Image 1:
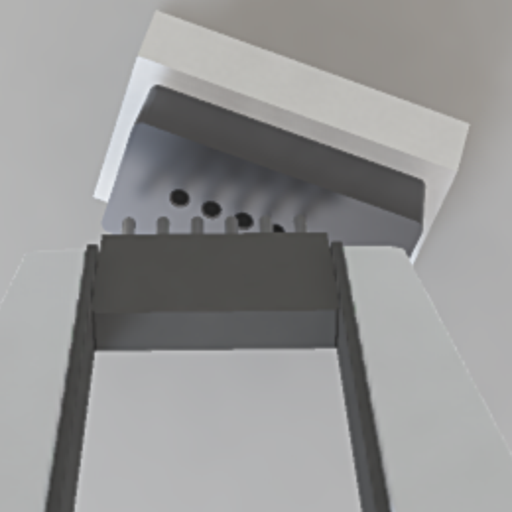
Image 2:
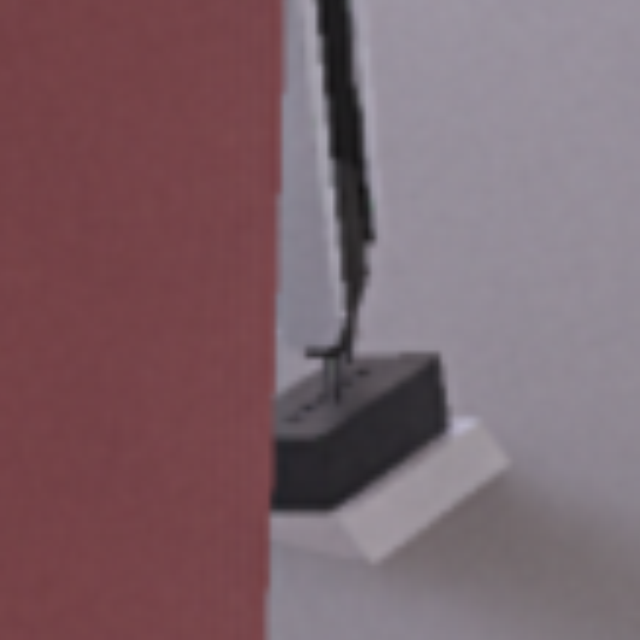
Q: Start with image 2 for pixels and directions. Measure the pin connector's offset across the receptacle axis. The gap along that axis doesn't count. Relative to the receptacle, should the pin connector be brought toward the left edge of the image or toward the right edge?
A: It should be brought toward the left edge.
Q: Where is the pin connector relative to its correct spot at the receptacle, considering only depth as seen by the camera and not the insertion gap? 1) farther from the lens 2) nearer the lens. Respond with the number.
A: 1
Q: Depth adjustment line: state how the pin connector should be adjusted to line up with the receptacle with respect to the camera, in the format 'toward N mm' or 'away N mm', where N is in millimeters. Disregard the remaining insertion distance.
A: toward 4 mm
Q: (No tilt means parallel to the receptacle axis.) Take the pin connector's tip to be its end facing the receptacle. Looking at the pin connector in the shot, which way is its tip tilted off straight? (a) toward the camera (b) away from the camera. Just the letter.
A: b
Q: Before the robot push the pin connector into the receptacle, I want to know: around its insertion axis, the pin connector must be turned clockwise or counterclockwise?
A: Clockwise
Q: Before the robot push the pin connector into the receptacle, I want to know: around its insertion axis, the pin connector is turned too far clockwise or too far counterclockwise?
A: Too far counterclockwise
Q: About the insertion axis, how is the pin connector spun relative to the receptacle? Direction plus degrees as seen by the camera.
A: CCW 18°
